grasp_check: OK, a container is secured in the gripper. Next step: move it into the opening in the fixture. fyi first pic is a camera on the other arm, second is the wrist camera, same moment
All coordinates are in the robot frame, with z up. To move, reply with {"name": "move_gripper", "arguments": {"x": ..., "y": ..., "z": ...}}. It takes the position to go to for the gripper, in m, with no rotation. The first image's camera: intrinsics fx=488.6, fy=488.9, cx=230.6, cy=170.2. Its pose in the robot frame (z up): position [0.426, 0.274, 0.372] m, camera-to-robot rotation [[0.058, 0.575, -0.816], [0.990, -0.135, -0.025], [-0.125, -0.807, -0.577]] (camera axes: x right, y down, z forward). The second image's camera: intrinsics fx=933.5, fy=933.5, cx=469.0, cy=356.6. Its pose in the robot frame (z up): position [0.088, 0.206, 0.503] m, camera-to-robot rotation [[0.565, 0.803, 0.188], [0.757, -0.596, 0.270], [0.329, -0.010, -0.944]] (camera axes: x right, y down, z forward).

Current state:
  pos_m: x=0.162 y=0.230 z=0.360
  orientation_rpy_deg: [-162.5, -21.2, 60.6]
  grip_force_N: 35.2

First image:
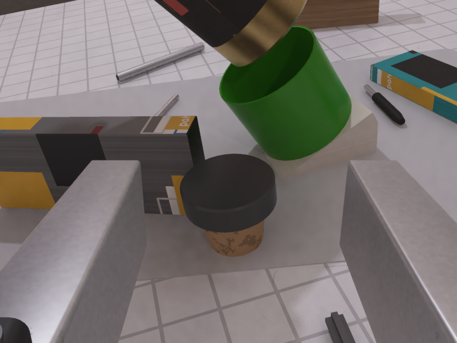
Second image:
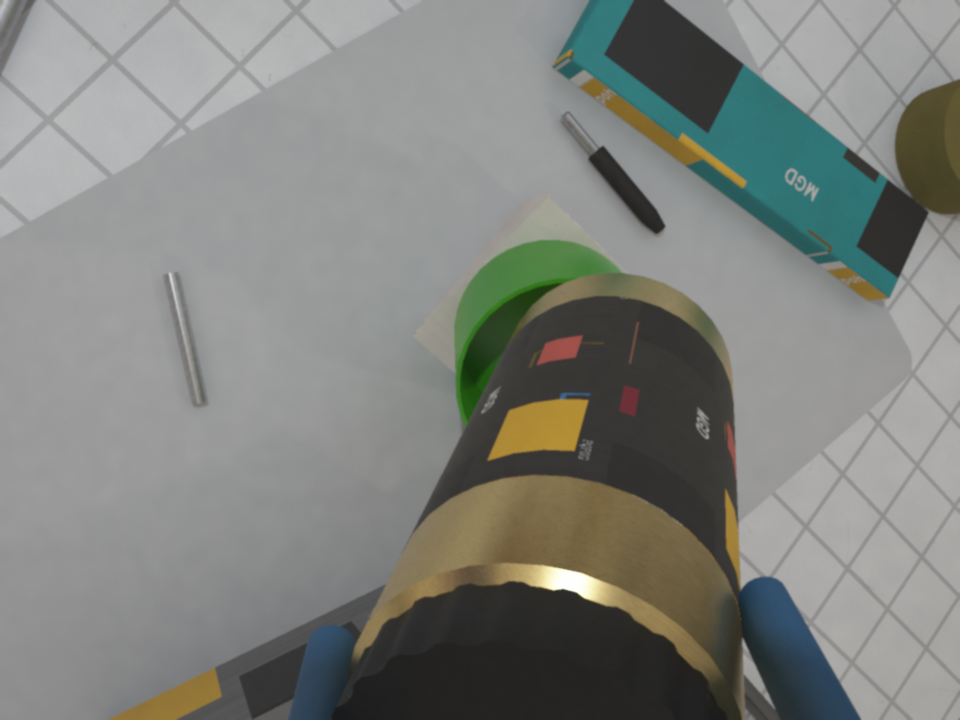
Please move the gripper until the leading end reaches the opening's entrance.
{"name": "move_gripper", "arguments": {"x": 0.161, "y": 0.225, "z": 0.337}}

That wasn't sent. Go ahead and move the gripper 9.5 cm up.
{"name": "move_gripper", "arguments": {"x": 0.162, "y": 0.230, "z": 0.455}}
